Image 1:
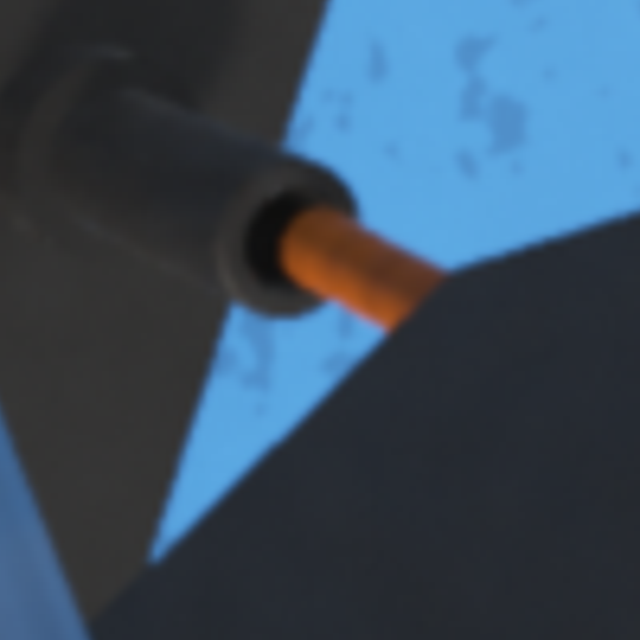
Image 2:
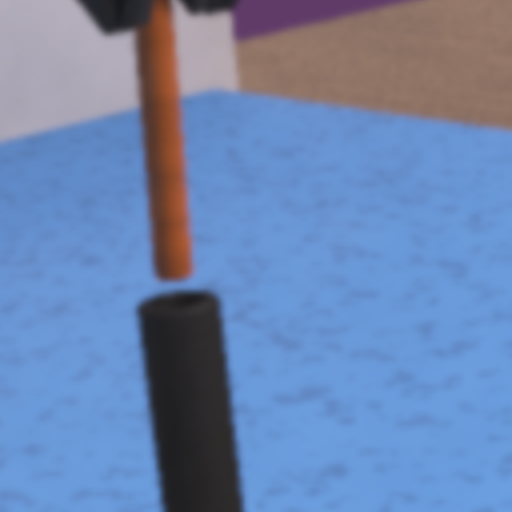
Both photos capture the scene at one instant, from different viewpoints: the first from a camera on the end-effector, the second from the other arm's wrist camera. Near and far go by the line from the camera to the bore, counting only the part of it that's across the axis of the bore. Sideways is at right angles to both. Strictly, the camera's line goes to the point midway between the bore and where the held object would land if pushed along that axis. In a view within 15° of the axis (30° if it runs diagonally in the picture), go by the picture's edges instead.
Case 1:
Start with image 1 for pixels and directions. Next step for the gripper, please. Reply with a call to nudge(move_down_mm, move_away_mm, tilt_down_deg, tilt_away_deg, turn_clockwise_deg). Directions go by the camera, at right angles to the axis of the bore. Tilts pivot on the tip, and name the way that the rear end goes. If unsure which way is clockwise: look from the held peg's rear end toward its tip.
nudge(0.2, -0.2, -2, -1, 0)
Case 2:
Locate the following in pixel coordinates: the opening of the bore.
(293, 240)
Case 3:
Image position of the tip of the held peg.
(316, 245)
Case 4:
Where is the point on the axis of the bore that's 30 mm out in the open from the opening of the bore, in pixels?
(562, 362)
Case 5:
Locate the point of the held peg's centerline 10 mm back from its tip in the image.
(398, 290)
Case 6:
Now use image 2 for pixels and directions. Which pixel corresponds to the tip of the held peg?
(173, 277)
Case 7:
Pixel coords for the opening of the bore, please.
(177, 300)
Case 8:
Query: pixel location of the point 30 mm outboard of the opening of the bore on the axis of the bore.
(142, 8)
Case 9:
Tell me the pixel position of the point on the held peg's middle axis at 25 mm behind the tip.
(154, 33)
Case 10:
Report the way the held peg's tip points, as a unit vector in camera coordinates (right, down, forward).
[0.07, 0.91, 0.40]
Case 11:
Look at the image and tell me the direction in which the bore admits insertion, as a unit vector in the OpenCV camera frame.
[0.11, 0.91, 0.40]
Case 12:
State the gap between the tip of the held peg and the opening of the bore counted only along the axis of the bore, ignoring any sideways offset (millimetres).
2 mm
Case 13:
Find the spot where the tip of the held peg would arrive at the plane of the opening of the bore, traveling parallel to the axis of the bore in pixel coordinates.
(176, 299)
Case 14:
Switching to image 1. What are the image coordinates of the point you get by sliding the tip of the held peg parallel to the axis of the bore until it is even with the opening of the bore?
(298, 237)
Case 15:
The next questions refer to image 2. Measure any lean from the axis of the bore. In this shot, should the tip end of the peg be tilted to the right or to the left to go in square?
It should be tilted to the right.
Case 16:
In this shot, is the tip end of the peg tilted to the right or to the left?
It's tilted to the left.
